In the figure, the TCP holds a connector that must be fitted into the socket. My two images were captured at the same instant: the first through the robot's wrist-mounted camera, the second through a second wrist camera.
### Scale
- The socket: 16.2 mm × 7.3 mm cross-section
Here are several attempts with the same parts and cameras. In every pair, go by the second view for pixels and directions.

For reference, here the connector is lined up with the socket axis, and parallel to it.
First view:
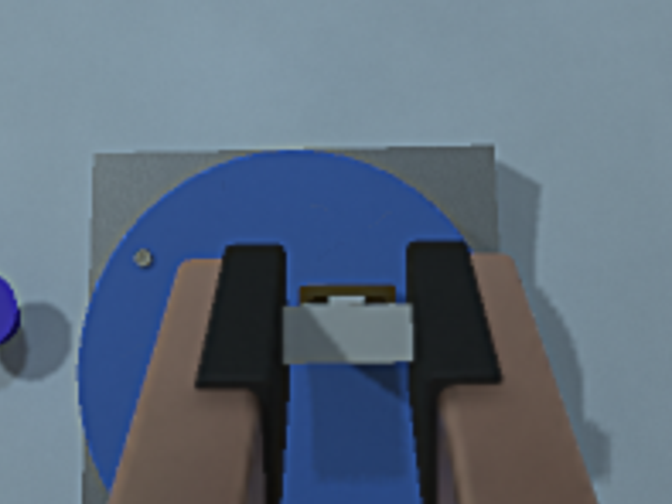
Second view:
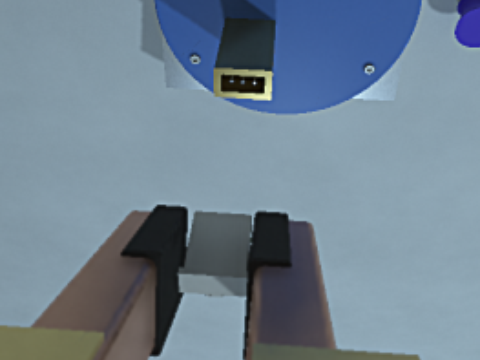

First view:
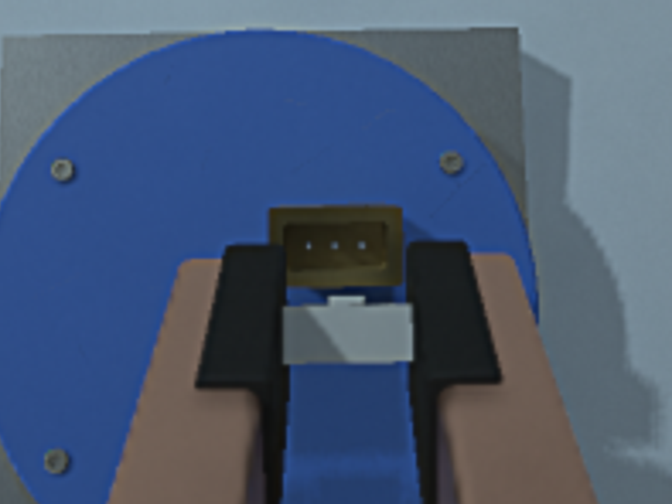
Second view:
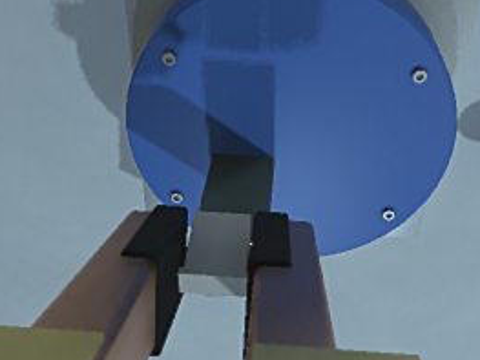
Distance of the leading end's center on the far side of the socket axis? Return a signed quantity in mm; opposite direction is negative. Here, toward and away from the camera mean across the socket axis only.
-11.8
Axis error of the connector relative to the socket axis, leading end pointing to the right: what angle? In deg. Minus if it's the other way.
-2.1
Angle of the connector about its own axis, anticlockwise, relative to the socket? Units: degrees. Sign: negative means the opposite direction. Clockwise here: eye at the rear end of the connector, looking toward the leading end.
0.0

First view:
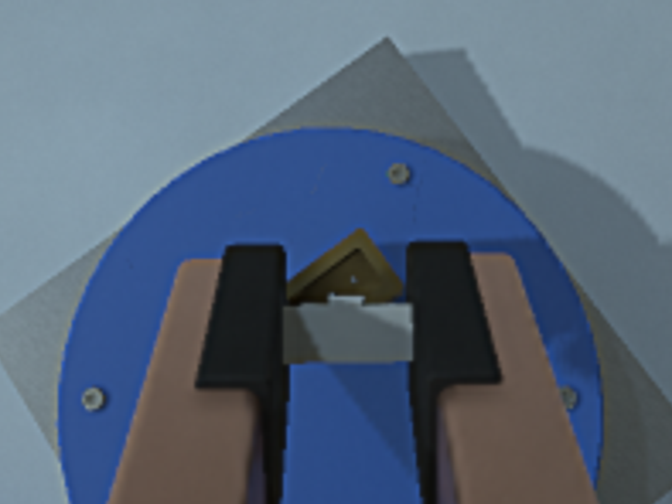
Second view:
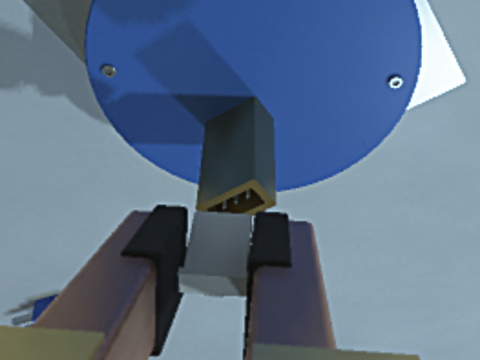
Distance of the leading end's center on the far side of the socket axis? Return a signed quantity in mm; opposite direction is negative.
-5.0
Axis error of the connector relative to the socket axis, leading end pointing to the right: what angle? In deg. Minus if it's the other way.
3.1
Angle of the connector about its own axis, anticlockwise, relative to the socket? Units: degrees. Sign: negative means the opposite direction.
-34.8
